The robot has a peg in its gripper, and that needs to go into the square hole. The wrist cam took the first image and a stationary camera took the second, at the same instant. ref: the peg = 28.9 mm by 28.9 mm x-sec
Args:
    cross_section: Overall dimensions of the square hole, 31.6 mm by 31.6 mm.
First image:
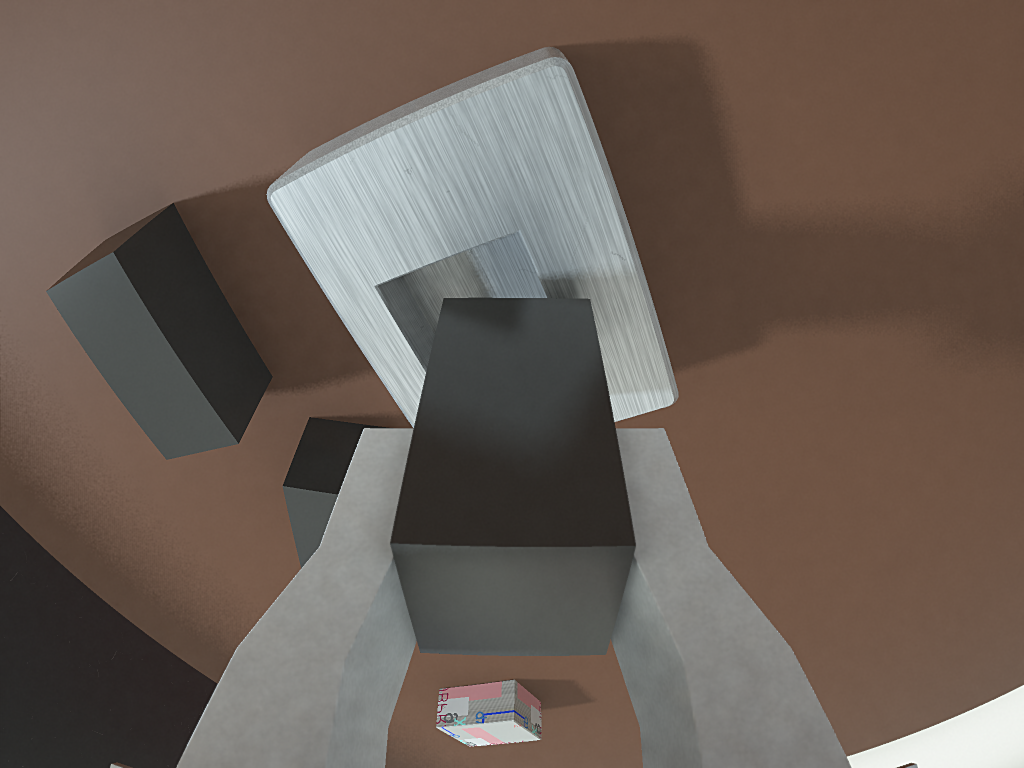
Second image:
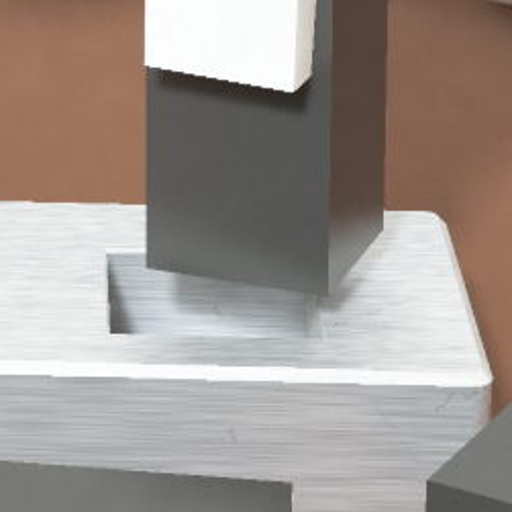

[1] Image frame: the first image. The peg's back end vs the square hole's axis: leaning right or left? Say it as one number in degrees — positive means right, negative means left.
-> -0.1
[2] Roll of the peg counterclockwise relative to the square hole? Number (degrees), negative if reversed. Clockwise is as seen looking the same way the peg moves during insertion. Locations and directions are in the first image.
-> -21.9
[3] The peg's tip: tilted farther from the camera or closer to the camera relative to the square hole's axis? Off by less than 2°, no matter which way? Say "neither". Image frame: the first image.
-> neither
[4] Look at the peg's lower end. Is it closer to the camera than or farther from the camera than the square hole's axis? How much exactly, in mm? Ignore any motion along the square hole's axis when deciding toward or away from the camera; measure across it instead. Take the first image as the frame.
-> Farther, 5.2 mm
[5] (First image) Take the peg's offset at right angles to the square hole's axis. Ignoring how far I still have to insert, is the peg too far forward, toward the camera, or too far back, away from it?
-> It's too far back.
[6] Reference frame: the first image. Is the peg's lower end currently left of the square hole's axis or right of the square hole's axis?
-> Right
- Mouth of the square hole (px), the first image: (476, 322)
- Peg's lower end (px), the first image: (516, 358)
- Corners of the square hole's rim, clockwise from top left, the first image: (376, 287), (518, 232), (571, 356), (443, 396)
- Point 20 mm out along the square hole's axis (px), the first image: (470, 380)
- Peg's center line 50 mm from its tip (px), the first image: (513, 554)
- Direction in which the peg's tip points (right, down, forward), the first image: [0.01, -0.60, 0.80]
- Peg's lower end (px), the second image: (266, 248)
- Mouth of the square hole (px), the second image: (211, 292)
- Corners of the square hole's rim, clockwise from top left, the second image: (106, 249), (307, 254), (323, 338), (110, 332)
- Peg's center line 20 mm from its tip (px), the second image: (267, 125)
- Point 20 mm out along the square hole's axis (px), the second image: (215, 169)
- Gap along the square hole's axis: 5.1 mm
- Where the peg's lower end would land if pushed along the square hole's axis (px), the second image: (264, 278)
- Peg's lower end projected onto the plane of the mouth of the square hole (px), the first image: (516, 344)
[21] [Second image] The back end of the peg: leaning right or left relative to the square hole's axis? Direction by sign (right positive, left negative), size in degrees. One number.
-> -1.3
